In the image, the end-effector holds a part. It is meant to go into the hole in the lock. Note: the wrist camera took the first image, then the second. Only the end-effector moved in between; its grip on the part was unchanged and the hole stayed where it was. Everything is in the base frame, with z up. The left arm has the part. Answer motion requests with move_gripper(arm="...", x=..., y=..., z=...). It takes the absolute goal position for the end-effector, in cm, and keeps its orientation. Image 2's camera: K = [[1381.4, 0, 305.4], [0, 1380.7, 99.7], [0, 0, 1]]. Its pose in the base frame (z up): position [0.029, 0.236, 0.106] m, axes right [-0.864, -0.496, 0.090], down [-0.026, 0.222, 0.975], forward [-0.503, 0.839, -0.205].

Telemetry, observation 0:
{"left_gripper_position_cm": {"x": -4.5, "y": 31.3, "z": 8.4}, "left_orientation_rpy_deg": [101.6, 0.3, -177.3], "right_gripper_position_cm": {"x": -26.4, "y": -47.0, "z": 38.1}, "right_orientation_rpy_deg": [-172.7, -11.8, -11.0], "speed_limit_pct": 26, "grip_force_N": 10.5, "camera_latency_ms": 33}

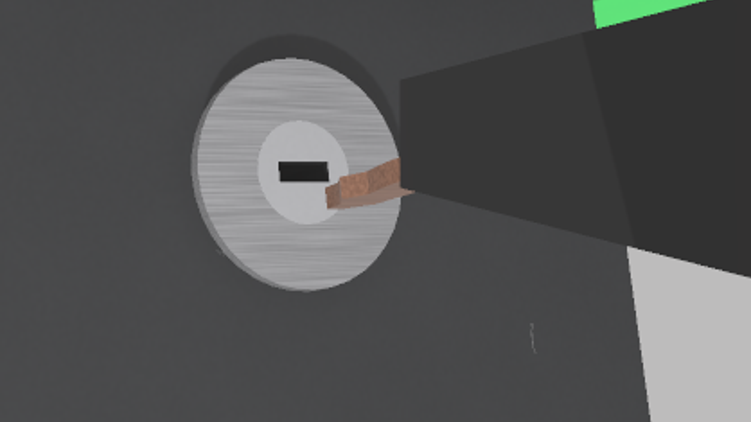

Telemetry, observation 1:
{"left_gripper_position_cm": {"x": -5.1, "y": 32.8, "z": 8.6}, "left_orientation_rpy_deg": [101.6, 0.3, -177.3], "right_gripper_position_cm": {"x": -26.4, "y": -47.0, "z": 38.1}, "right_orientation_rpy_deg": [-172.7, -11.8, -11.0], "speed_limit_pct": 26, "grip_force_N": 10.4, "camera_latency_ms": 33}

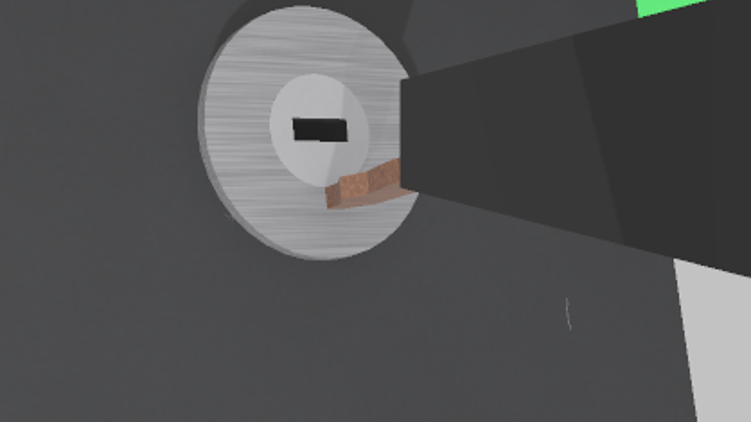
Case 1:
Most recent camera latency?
33 ms
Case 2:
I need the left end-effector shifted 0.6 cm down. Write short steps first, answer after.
Now at {"x": -5.1, "y": 32.8, "z": 8.6}
Move by {"x": 0.0, "y": 0.0, "z": -0.6}
x: -5.1 + 0.0 = -5.1
y: 32.8 + 0.0 = 32.8
z: 8.6 - 0.6 = 8.0
Answer: move_gripper(arm="left", x=-5.1, y=32.8, z=8.0)
